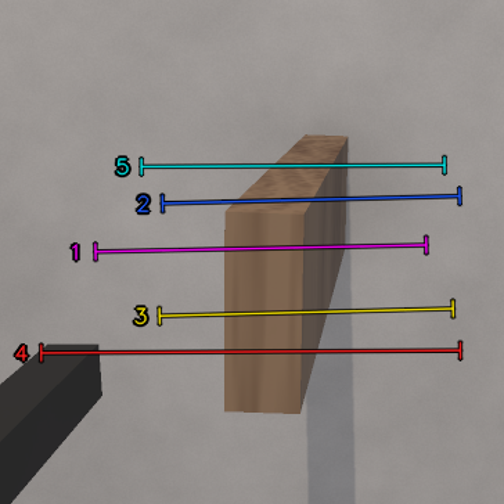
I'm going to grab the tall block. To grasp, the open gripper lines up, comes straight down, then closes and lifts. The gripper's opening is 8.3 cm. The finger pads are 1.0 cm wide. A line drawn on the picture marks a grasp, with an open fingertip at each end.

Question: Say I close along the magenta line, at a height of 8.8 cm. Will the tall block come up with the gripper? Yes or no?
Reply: Yes
